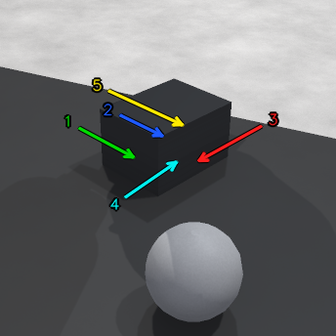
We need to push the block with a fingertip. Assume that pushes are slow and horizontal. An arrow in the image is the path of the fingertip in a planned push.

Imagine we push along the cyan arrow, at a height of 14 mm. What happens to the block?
It slides, and turns counterclockwise by about 25° (seen from above).
